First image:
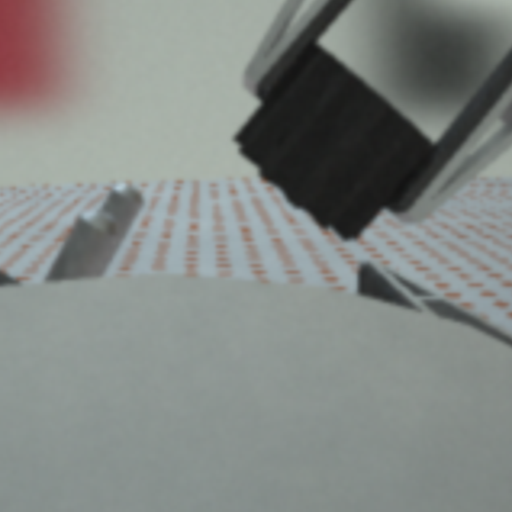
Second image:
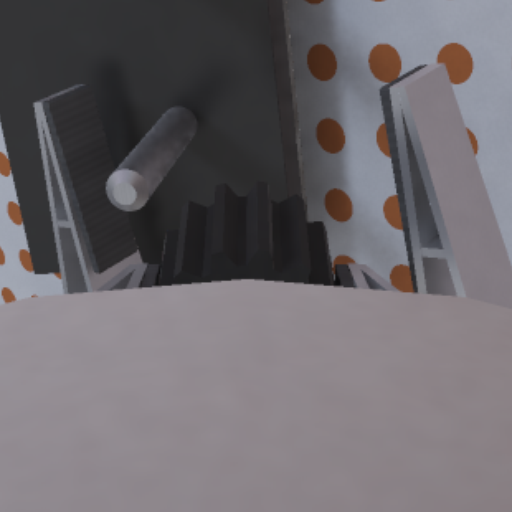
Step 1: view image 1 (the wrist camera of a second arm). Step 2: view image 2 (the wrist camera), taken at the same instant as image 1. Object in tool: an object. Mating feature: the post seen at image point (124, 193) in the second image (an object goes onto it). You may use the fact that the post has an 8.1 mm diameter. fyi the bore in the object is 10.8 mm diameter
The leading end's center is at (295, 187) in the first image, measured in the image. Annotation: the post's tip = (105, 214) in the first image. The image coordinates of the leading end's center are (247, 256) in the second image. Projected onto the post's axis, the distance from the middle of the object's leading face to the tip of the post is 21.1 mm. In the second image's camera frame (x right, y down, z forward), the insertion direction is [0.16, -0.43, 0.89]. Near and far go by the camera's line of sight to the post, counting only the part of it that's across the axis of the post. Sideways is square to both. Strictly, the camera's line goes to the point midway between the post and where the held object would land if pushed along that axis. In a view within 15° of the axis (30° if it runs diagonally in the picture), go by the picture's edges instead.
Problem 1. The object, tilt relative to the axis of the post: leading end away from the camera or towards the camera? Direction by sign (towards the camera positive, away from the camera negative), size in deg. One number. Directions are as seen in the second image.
1.4

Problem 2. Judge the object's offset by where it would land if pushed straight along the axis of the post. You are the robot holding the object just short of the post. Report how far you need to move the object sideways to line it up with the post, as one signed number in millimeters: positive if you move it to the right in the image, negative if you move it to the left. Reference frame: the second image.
-23.0 mm

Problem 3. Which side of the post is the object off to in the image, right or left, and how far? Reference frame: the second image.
Right, 23.0 mm
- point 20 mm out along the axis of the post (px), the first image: (161, 115)
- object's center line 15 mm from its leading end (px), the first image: (353, 119)
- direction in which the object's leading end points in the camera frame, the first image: [-0.59, 0.71, 0.38]
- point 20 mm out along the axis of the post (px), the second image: (91, 235)
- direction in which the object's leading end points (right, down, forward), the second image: [0.00, -0.54, 0.84]
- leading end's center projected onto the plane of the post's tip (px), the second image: (265, 209)
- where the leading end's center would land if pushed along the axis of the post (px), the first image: (230, 293)

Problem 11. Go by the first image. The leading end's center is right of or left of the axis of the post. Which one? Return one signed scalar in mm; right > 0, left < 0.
25.6

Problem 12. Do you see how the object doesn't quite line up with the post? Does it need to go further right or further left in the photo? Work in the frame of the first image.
It needs to go further left.

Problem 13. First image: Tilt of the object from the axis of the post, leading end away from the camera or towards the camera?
away
